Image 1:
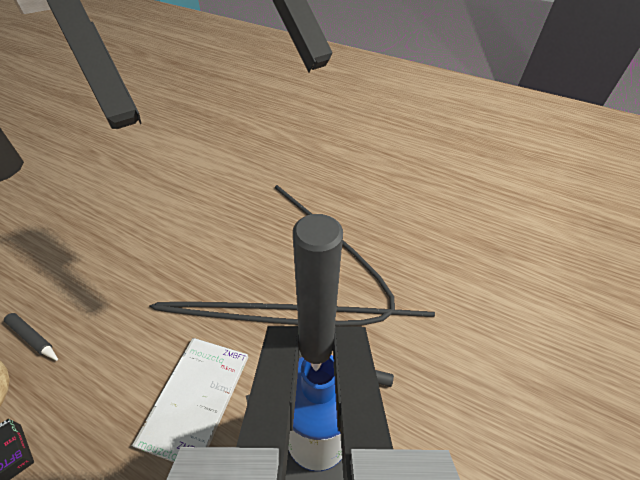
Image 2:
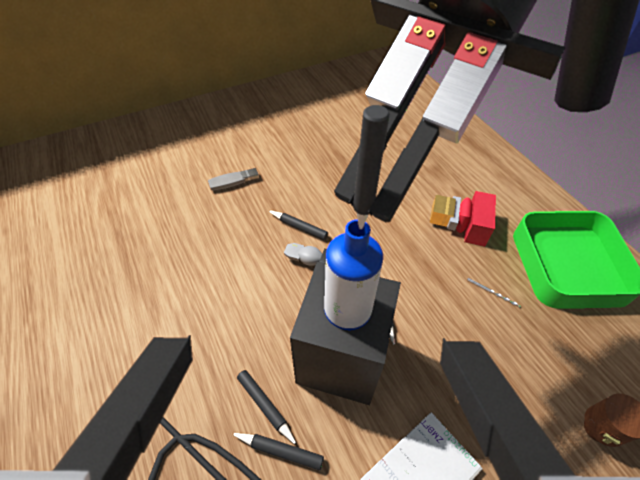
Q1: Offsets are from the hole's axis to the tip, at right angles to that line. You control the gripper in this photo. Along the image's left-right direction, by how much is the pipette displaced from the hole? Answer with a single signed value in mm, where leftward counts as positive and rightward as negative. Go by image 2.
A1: -2 mm
